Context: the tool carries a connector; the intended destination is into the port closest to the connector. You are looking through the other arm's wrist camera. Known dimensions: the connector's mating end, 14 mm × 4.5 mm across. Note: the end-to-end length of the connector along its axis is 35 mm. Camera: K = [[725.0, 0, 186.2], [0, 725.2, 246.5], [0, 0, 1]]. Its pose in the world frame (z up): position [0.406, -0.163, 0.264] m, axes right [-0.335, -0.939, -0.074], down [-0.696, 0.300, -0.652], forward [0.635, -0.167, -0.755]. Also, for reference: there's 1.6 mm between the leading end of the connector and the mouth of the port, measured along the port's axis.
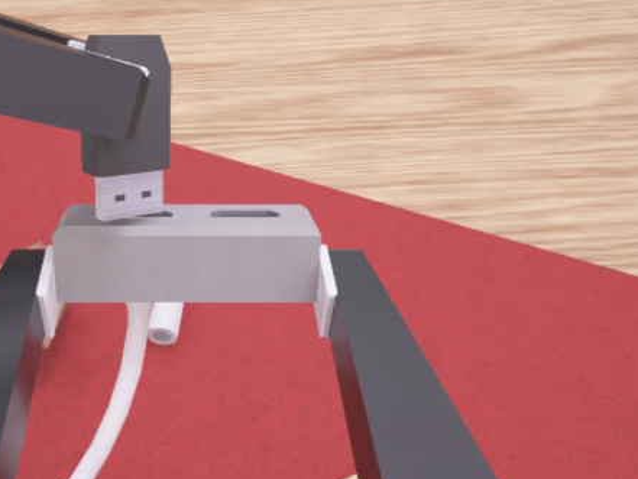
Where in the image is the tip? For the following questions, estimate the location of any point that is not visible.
[127, 214]
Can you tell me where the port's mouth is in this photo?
[138, 213]
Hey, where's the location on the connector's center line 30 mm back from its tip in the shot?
[125, 61]
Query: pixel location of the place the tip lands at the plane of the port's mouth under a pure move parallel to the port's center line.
[127, 222]
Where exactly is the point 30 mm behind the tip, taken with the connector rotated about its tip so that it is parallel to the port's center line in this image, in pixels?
[123, 62]
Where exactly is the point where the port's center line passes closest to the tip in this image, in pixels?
[138, 206]
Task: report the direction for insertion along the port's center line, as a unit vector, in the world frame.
[-0.44, 0.22, -0.87]
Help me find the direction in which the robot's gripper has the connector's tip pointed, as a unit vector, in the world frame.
[-0.48, 0.25, -0.84]
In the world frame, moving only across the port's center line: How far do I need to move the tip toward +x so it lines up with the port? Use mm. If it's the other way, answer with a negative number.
4
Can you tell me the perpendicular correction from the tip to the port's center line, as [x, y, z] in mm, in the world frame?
[4.1, -3.1, -2.8]
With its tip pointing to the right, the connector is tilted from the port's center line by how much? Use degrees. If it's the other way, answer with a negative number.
-1
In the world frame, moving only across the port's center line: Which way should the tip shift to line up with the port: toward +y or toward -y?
-y
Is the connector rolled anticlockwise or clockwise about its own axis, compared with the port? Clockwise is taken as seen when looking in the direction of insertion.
anticlockwise
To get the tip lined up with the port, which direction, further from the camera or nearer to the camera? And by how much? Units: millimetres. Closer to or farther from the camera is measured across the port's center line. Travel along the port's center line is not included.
further, 5 mm
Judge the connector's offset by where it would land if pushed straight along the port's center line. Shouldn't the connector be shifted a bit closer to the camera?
No
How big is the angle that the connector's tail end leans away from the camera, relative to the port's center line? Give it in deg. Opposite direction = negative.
3
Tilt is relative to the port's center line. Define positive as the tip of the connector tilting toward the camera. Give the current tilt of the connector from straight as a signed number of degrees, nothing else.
3
